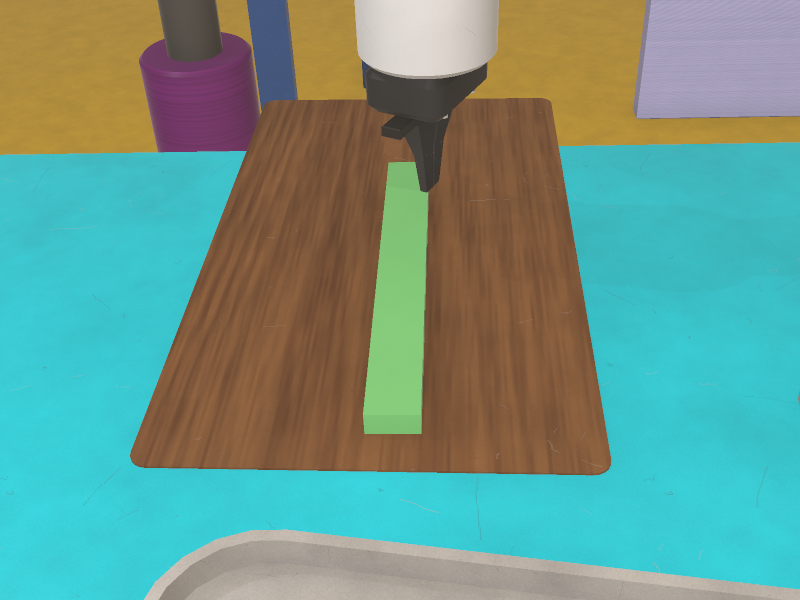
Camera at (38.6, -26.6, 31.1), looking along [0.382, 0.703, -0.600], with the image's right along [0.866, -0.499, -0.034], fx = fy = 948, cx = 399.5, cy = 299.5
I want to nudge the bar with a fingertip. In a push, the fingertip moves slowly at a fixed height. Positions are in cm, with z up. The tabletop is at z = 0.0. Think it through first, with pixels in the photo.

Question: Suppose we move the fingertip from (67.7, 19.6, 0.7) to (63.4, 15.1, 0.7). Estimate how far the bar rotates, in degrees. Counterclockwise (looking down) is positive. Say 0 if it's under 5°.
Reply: Center of mass: (402, 274)
Path: (449, 171) to (428, 221)
Looking along the push, its line passes 0.2 cm left of the center of mass.
That leaves almost no lever to turn it.
Answer: 0
